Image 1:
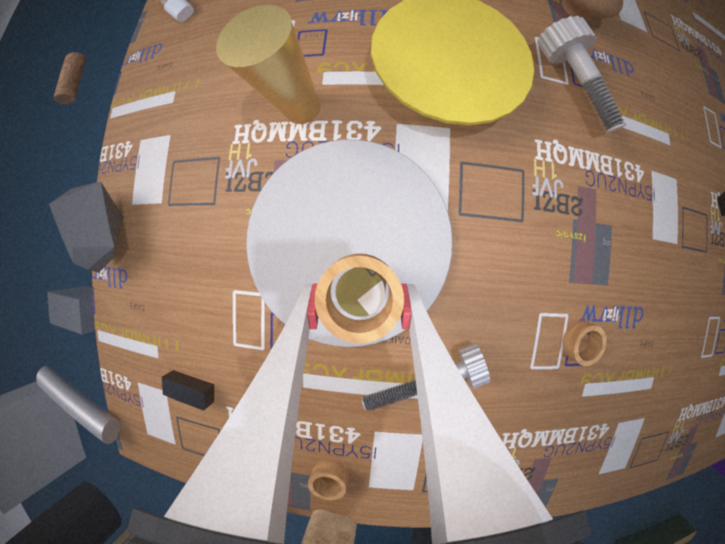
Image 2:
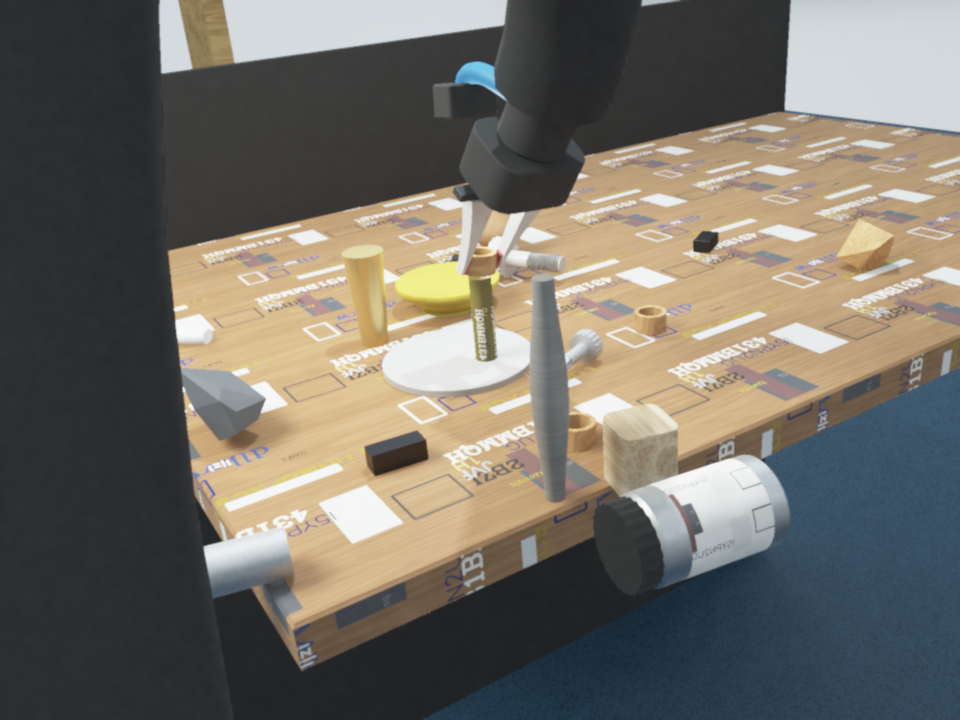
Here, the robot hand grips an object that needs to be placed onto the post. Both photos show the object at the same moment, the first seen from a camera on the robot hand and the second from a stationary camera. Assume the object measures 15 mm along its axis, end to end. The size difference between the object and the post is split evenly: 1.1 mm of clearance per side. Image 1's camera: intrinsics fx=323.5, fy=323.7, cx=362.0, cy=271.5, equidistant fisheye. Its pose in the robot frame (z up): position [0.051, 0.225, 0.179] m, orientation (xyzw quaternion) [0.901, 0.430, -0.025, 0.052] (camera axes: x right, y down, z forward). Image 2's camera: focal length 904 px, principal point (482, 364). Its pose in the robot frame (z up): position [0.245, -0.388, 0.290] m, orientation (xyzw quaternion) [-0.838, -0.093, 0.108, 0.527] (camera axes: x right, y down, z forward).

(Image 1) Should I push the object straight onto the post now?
No. Swing the object's back end 5° left, pivoting on its leading end. Then guide it straight on.
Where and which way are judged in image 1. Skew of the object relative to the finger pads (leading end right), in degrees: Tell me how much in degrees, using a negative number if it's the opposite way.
0
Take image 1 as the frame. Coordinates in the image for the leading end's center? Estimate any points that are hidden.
(359, 291)
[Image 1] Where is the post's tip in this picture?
(360, 292)
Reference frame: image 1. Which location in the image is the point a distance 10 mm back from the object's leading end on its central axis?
(359, 297)
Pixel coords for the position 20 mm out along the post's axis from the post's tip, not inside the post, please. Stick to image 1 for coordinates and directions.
(353, 302)
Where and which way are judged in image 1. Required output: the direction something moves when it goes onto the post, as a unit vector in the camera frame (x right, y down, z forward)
[0.09, -0.07, 0.99]
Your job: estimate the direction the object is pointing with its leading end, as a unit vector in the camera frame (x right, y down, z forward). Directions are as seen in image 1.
[0.00, -0.11, 0.99]
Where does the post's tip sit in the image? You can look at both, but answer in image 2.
(479, 276)
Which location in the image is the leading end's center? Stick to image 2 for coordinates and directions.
(478, 271)
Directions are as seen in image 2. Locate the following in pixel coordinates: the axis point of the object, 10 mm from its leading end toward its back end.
(479, 258)
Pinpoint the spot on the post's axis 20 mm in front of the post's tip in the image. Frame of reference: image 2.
(477, 249)
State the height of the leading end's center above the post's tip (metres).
0.0031
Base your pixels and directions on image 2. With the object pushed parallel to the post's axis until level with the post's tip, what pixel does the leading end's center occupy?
(479, 275)
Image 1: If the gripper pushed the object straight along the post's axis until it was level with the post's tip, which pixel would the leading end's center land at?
(360, 290)
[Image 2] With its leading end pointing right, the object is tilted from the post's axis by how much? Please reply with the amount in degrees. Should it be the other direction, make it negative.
-5
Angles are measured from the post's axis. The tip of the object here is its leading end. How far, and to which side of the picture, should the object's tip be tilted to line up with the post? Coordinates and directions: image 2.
5° to the right
